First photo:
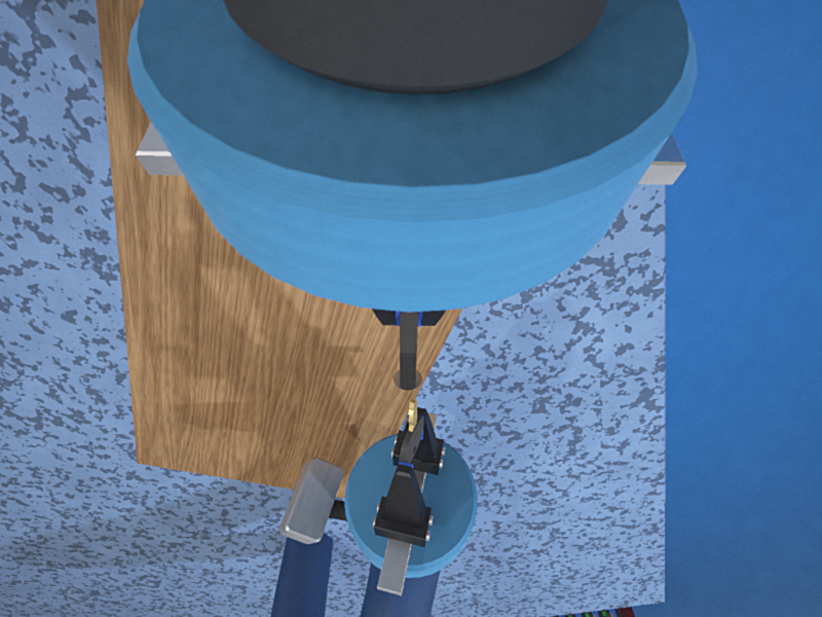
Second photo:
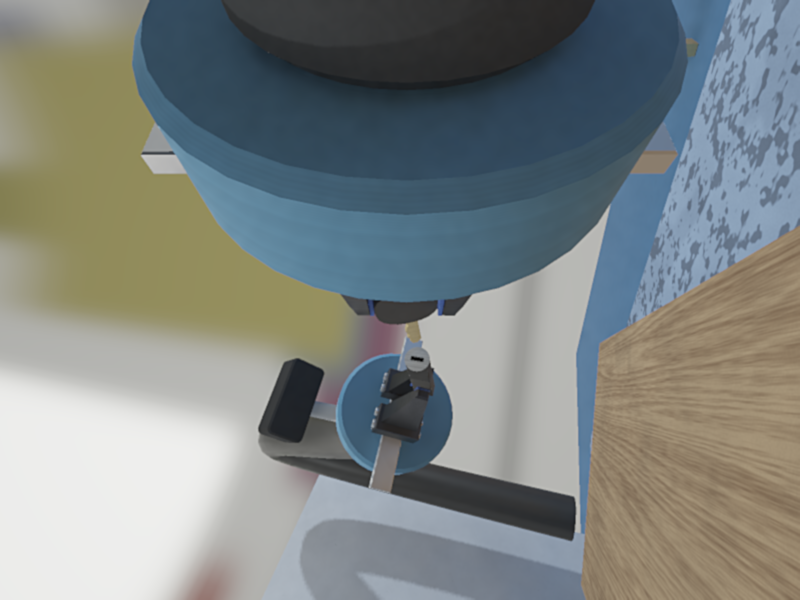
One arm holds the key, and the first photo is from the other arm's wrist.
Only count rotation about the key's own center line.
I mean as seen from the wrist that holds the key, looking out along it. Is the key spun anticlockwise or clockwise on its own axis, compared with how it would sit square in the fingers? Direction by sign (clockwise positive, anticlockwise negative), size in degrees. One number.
-10

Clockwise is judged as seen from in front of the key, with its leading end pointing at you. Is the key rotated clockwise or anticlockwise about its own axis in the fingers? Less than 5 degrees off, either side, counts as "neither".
clockwise

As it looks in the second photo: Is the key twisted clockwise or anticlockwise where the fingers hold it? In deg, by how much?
anticlockwise, 10 degrees

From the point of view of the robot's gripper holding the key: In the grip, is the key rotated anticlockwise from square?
yes
